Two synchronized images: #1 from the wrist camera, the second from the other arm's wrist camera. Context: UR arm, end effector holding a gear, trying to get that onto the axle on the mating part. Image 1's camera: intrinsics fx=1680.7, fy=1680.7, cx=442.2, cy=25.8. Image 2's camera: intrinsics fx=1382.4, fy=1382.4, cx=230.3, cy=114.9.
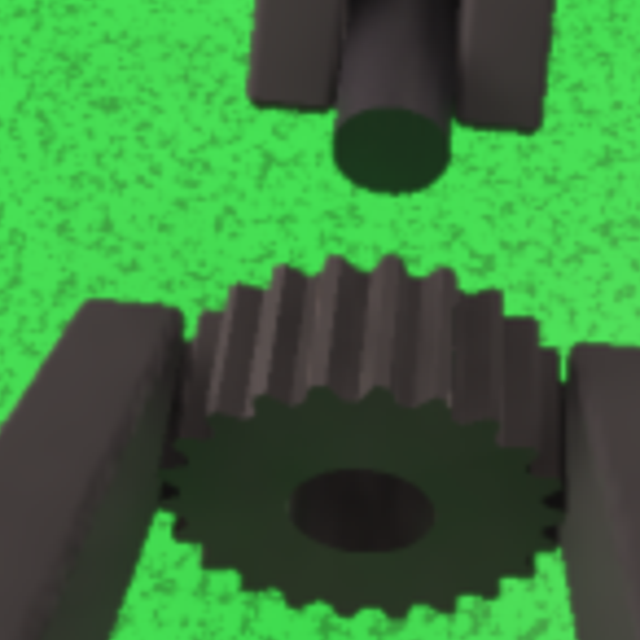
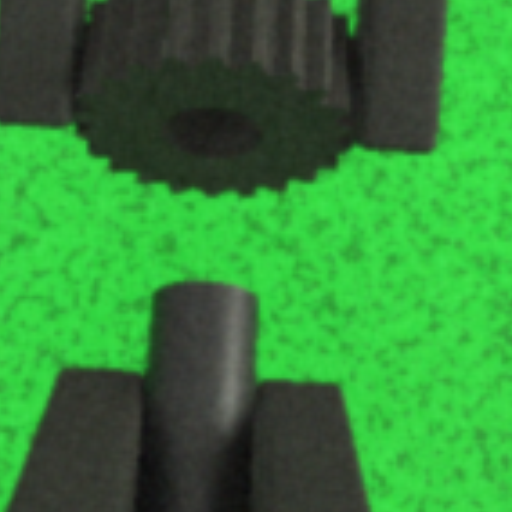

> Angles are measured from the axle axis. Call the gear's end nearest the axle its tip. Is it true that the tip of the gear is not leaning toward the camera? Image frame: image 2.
No
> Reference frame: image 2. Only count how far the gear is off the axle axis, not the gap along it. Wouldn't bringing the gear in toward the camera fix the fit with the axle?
Yes
